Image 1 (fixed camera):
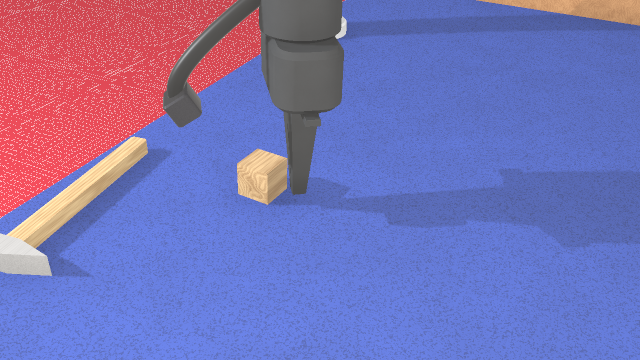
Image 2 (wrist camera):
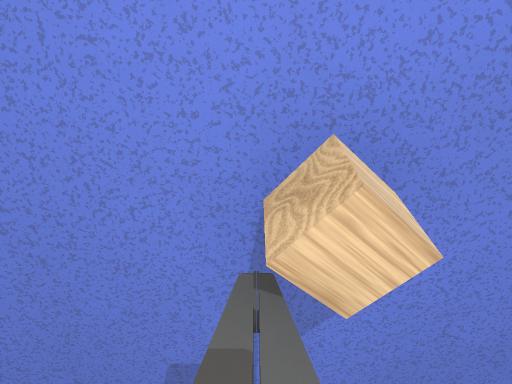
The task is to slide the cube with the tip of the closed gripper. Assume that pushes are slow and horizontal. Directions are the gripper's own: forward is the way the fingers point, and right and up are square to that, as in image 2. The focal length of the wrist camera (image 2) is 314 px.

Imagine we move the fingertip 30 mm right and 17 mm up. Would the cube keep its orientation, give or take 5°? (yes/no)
no

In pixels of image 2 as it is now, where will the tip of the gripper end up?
(340, 248)

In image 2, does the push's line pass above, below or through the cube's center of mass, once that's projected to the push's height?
Below it
